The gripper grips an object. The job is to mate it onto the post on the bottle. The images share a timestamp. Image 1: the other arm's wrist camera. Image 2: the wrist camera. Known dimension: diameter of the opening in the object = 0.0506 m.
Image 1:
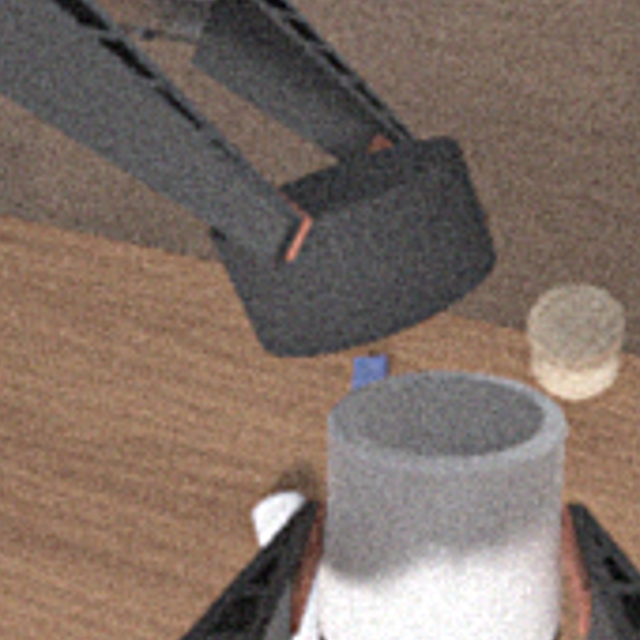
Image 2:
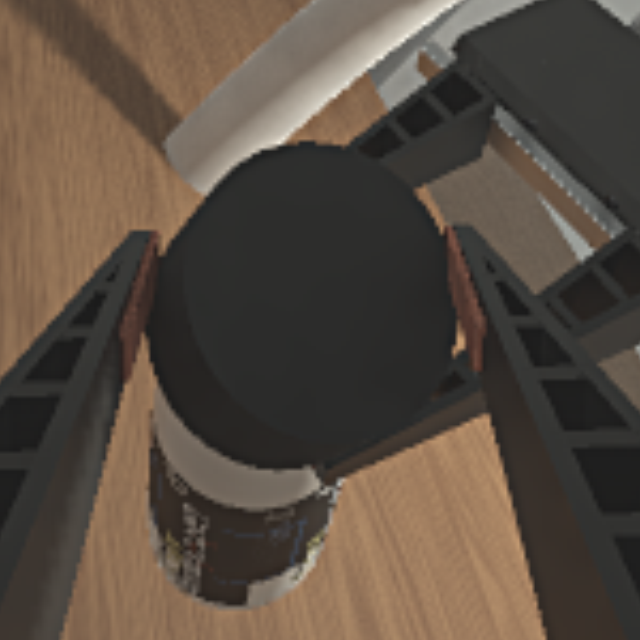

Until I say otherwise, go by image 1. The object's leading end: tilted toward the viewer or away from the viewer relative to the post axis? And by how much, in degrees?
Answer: away, 4°
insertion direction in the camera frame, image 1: [-0.06, 0.97, 0.24]
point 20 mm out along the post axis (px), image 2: [288, 242]
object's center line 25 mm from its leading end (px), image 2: [328, 280]

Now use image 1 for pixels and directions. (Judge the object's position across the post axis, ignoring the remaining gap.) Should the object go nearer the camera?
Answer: Yes

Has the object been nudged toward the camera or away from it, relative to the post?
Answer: Away from it
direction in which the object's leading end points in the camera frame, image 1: [0.30, 0.90, 0.33]
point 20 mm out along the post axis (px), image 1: [452, 321]
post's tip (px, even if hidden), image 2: [278, 296]
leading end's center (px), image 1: [380, 294]
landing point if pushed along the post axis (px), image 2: [268, 378]
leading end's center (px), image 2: [279, 320]
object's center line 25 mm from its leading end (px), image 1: [337, 186]

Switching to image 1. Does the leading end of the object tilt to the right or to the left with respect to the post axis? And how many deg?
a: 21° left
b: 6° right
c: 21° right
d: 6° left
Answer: c

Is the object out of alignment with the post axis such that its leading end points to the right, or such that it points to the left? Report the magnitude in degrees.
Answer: right, 21°
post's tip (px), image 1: [448, 412]
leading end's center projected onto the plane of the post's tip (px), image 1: [379, 388]

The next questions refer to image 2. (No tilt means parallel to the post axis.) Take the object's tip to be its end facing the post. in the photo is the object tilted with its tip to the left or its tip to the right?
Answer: left
